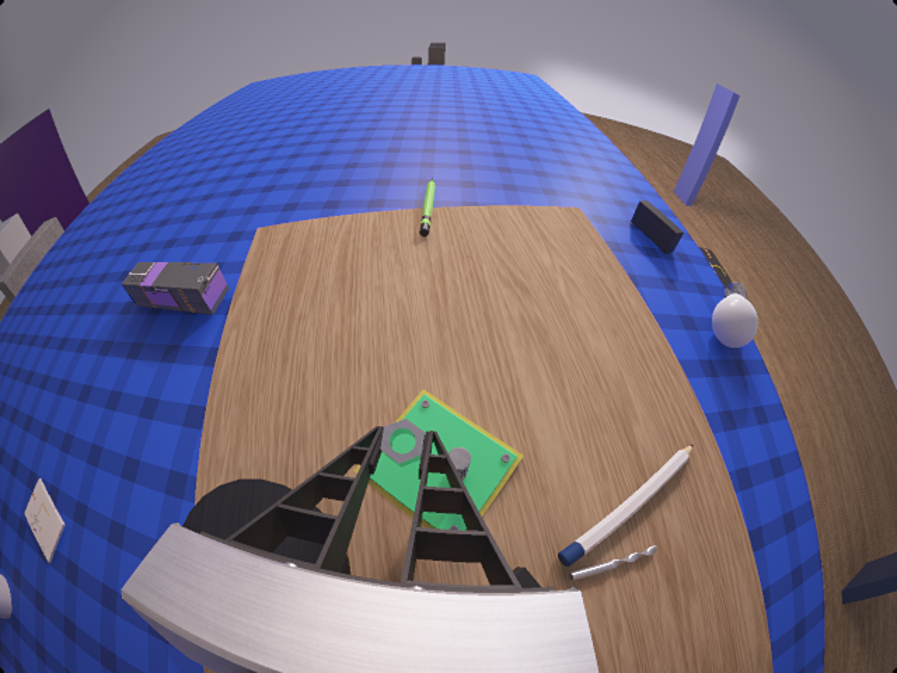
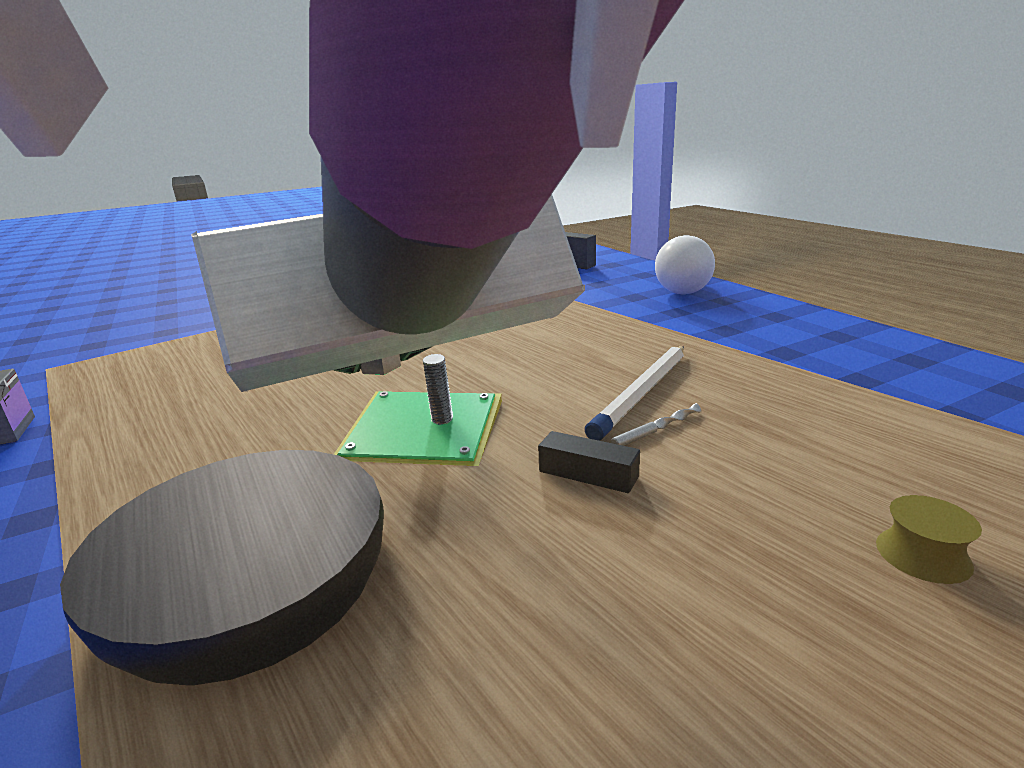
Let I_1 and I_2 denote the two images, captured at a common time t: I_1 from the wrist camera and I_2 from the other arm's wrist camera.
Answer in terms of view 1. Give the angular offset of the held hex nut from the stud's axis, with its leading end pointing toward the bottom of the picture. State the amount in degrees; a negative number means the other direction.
-2
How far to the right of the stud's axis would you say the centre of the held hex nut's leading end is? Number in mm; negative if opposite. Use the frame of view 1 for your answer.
-27
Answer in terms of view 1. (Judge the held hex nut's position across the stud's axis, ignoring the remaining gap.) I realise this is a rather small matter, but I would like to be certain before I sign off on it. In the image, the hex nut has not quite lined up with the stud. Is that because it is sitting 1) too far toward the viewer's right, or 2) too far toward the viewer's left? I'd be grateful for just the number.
2
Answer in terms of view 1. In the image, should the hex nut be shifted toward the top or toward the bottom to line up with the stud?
Toward the bottom
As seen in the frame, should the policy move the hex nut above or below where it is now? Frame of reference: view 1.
Below
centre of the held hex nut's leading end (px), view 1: [404, 445]
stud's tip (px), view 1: [459, 458]
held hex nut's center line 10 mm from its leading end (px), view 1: [402, 440]
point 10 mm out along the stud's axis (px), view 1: [459, 453]
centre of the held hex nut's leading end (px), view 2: [379, 365]
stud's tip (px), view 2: [433, 358]
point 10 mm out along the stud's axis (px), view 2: [431, 341]
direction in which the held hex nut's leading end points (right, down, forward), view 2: [0.03, 0.86, 0.50]
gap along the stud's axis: 2 mm
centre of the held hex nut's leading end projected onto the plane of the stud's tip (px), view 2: [380, 368]
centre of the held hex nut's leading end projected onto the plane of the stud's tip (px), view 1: [404, 446]
